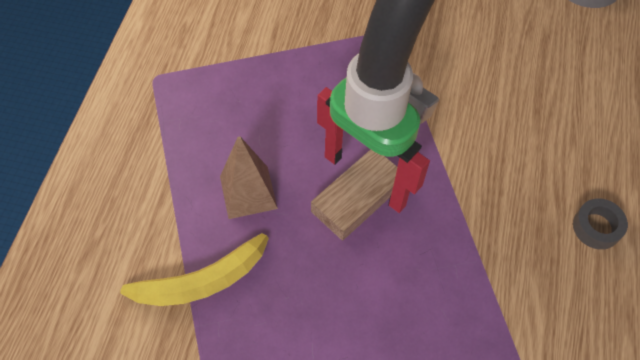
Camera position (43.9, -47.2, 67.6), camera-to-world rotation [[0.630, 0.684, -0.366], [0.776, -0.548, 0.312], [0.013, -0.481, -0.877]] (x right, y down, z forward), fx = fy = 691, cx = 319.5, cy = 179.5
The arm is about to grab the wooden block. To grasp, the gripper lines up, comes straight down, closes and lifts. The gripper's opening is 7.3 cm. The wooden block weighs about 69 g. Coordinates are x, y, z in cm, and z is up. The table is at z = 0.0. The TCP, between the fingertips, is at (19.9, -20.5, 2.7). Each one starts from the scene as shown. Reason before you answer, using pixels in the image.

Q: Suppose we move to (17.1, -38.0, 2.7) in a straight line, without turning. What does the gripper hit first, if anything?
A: Path of the gripper's tip: (364, 181) to (215, 258)
Height above the table: 2.7 cm to 2.7 cm
After 7.0 cm, a finger hits the pyramid at (267, 185).
Answer: The pyramid

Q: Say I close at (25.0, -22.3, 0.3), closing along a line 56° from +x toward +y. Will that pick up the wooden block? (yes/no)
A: Open fingertips: (347, 237) and (415, 231)
Their height above the table: 0.3 cm
Way in: a finger hits the wooden block at (347, 224).
Answer: no

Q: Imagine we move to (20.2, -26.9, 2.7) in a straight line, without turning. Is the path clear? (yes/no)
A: Path of the gripper's tip: (364, 181) to (320, 217)
Height above the table: 2.7 cm to 2.7 cm
Nothing is in the way.
Answer: yes

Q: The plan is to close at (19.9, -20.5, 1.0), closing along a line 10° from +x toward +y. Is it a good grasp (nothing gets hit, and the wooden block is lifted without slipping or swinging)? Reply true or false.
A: Open fingertips: (337, 169) and (389, 208)
Their height above the table: 1.0 cm
Way in: clear.
The fingers overlap it by 1.4 cm from their tips.
Width at the pads: 4.8 cm
Once gripped, the pads press on it about 5° from head-on.
Weight: about 69 g
Center of mass: (358, 193), 0.8 cm horizontally from the middle of where it's gripped
The pads can hold that.
Answer: true

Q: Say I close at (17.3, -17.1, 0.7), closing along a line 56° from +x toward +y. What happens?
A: Open fingertips: (338, 159) and (403, 154)
Their height above the table: 0.7 cm
Way in: clear.
The fingers overlap it by 1.7 cm from their tips.
They meet a corner or a slope.
That's too steep for friction to hold.
Answer: It slips out as the fingers close.

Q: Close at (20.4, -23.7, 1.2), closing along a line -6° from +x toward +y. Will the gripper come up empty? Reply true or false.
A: Open fingertips: (325, 182) and (363, 234)
Their height above the table: 1.2 cm
Way in: clear.
The fingers overlap it by 1.2 cm from their tips.
Width at the pads: 5.1 cm
Once gripped, the pads press on it about 10° from head-on.
Weight: about 69 g
Center of mass: (358, 193), 2.3 cm horizontally from the middle of where it's gripped
The pads can hold that.
Answer: false
